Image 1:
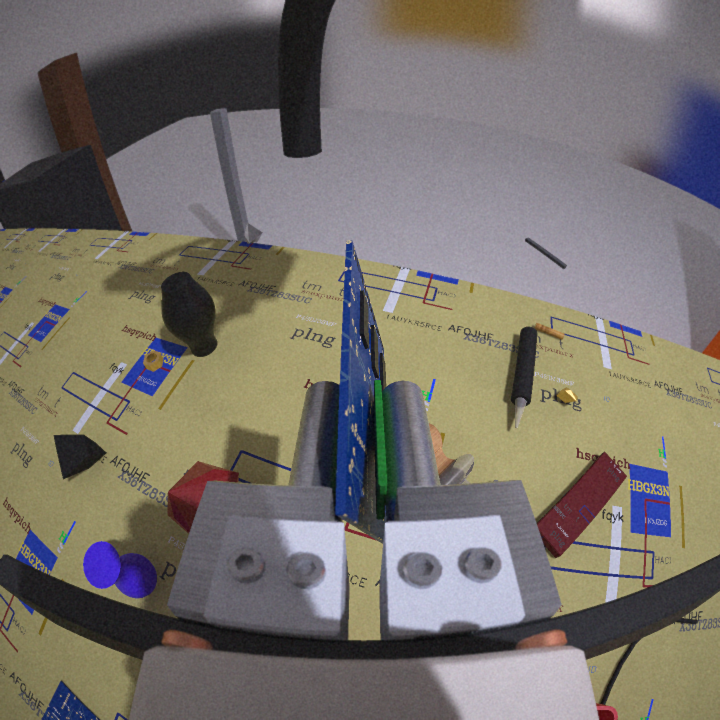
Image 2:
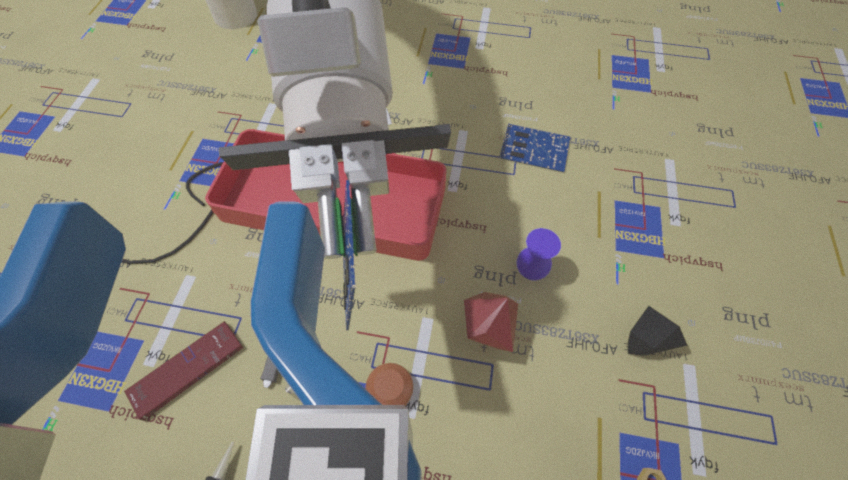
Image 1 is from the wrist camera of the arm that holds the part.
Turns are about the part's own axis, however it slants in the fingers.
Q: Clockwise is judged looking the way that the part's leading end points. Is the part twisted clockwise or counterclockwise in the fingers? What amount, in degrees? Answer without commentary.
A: 12 deg counterclockwise
